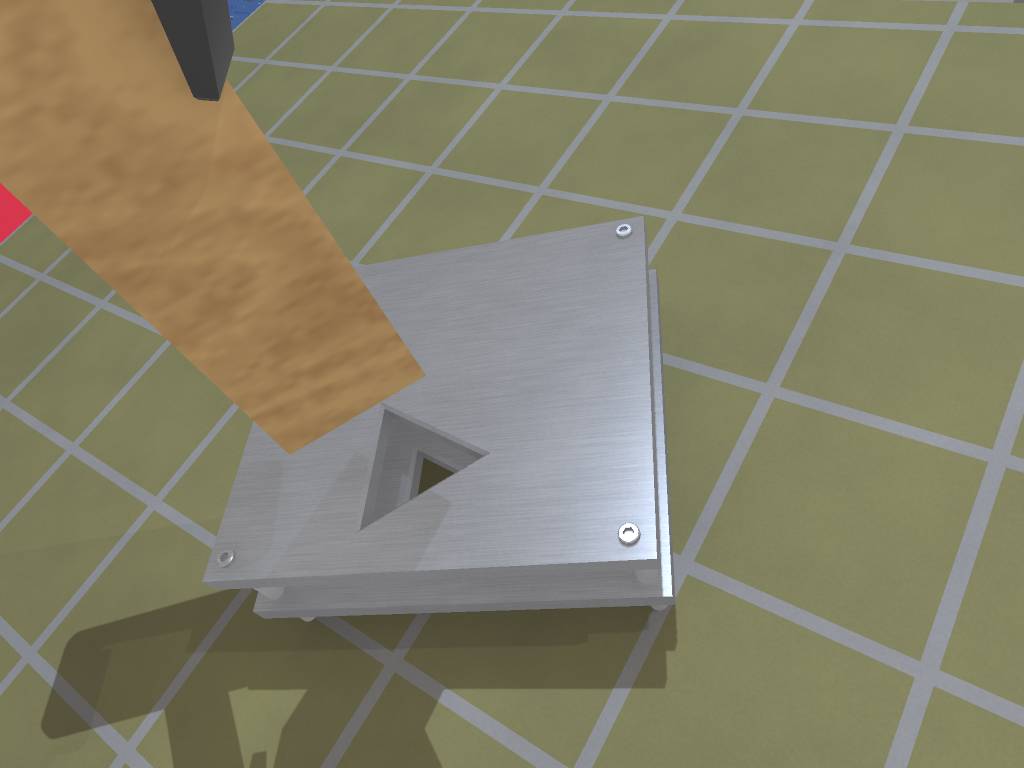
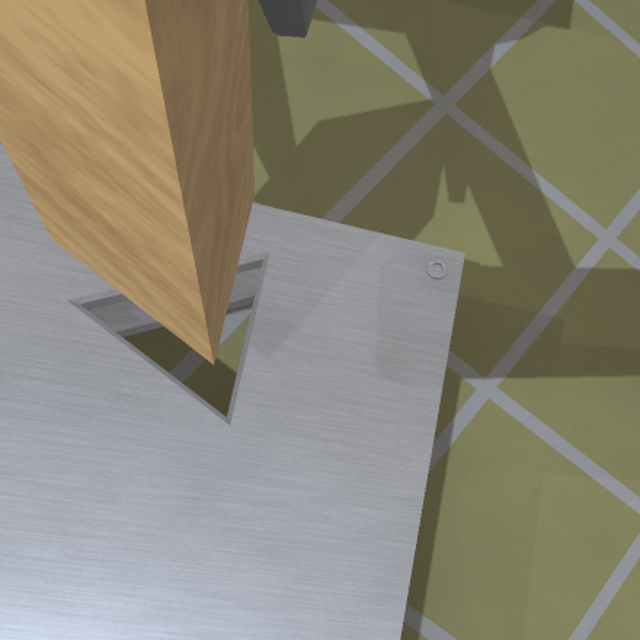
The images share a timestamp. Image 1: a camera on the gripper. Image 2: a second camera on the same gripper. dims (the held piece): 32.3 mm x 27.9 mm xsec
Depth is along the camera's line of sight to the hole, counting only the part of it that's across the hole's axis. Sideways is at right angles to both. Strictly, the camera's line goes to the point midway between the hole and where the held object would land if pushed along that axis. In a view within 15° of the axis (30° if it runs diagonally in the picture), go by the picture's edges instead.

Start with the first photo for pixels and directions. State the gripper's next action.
It's lined up and straight, so slide it straight in.
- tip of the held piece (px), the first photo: (346, 385)
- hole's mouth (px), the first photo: (407, 460)
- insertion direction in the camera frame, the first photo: [0.30, 0.57, 0.76]
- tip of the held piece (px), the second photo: (175, 264)
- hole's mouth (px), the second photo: (191, 324)
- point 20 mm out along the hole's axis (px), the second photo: (184, 291)
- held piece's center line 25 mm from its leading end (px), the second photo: (161, 204)
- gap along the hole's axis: 33 mm
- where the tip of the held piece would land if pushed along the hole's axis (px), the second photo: (189, 323)
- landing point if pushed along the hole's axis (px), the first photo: (409, 460)
